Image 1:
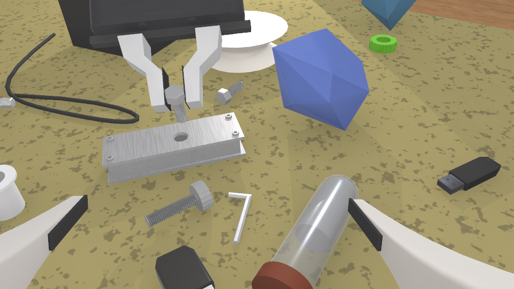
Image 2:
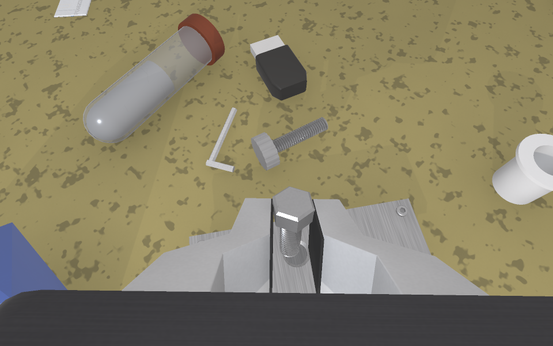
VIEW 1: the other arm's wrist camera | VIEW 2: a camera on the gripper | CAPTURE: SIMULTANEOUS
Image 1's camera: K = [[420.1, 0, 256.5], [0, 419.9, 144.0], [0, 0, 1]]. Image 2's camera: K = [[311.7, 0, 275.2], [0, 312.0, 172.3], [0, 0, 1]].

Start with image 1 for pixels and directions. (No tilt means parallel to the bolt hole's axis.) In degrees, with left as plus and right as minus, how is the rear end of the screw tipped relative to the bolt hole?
+4°

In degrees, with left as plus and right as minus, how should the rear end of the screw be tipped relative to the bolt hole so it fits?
-4°

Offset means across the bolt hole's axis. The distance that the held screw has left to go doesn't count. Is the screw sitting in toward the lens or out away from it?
out

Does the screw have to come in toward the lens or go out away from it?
in

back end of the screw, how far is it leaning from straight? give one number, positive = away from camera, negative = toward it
-16°

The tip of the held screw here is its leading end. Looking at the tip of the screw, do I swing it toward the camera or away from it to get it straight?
Toward

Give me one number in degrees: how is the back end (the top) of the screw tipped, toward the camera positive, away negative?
+16°

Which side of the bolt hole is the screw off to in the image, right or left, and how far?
Right, 3.6 mm

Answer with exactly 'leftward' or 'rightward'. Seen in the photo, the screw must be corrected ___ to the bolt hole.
leftward
